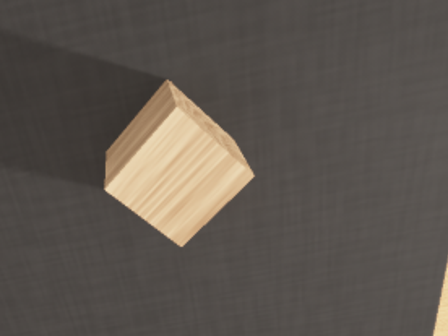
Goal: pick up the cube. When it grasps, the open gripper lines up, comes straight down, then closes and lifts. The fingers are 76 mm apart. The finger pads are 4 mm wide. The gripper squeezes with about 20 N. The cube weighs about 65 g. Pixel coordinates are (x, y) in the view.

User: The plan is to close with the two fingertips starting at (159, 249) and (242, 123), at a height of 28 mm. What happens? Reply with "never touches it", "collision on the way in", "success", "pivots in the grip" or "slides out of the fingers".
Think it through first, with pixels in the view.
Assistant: Way in: clear.
The fingers overlap it by 19 mm from their tips.
Width at the pads: 49 mm
Once gripped, the pads press on it about 5° from head-on.
Weight: about 65 g
Center of mass: (174, 162), 18 mm horizontally from the middle of where it's gripped
The pads can hold that.
Answer: success
